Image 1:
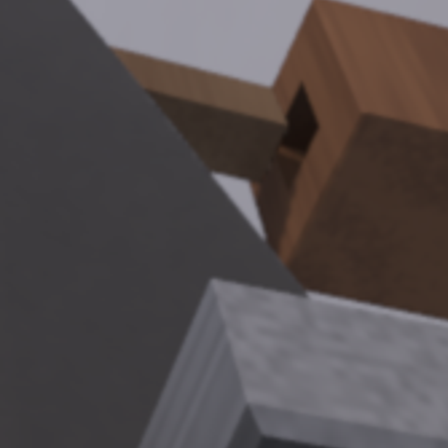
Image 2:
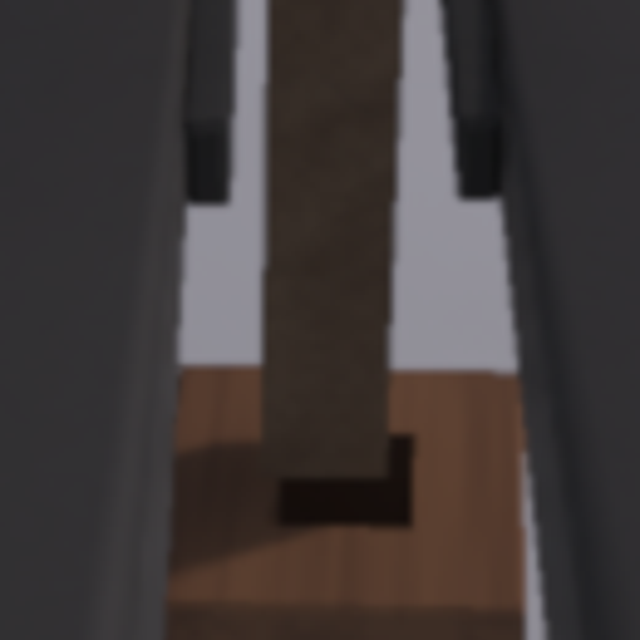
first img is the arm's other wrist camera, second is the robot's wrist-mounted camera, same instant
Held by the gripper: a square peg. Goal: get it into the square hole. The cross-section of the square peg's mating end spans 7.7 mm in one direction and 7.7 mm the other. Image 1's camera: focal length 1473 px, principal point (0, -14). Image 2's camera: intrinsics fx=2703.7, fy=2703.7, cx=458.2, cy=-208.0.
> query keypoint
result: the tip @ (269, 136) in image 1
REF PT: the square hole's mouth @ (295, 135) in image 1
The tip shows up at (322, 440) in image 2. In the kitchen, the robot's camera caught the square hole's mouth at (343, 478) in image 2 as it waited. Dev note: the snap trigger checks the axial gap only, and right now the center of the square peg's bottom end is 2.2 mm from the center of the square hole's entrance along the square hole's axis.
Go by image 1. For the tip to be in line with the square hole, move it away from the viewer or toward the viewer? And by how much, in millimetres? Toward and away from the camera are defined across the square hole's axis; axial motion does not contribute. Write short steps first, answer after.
Image 1: tip at (269, 136), square hole at (295, 135)
Image 2: tip at (322, 440), square hole at (343, 478)
Let g be the gap along the axis, d the offset away from image 1's camera, and s the offset downward in image 1
s ≈ 0.7 mm
In image 1 it looks 2.6 mm out along the axis: 0.93 g + 0.38 d = 2.6
In image 2 it looks -1.3 mm across the axis (right is positive): -0.49 d - 0.87 s = -1.3
Solving: g = 2.2 mm, d = 1.4 mm
Answer: Toward, 1.4 mm
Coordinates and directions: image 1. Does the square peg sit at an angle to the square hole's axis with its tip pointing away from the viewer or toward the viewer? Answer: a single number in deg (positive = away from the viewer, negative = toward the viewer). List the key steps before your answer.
If it were straight, the square peg would be seen about 69° from end-on
It's seen about 68° from end-on
Its back end leans 69 - 68 = 1° toward the viewer, so its tip points away from the viewer
Answer: 1
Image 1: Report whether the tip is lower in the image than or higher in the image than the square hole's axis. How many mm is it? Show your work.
Tip at (269, 136), square hole at (295, 135)
Gap along the axis ≈ 2.2 mm
Pushed straight in, it lands at (288, 140)
Its miss has a component of 6.4 px toward the bottom of the picture
Scale that way ≈ 9.35 px/mm
Offset = 6.4 / 9.35 = 0.7 mm
Answer: Lower, 0.7 mm
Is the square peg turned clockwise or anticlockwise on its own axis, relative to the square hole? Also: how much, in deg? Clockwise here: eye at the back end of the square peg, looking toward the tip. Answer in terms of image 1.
Anticlockwise, 3°
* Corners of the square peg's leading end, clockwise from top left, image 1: (274, 94), (288, 127), (264, 179), (251, 144)
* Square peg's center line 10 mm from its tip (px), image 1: (183, 114)
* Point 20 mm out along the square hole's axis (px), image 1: (117, 94)
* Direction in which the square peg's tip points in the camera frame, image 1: [0.95, 0.25, 0.18]
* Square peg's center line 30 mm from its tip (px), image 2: (333, 27)
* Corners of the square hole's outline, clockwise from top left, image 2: (277, 430), (415, 433), (412, 528), (267, 525)
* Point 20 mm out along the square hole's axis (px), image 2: (344, 213)
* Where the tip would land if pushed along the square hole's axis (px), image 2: (322, 468)
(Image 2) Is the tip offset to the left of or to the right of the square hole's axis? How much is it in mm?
Left, 1.3 mm
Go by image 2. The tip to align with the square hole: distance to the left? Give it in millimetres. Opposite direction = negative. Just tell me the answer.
-1.3
